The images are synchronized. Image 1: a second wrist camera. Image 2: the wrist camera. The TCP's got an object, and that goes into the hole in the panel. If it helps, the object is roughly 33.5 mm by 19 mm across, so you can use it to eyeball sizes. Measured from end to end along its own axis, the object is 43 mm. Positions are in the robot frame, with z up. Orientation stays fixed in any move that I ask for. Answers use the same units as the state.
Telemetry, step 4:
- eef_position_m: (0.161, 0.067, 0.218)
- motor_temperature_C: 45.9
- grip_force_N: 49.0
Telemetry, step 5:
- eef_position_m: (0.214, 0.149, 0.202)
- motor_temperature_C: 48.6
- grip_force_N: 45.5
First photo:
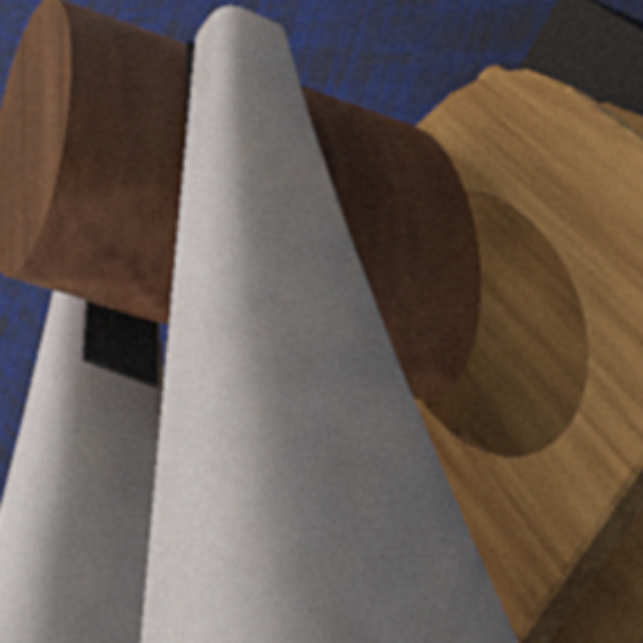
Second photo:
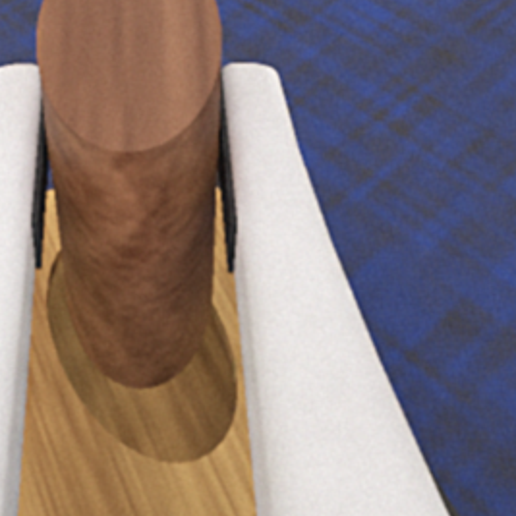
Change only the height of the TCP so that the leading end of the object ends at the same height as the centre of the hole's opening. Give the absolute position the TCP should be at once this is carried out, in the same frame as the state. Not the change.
(0.214, 0.149, 0.195)
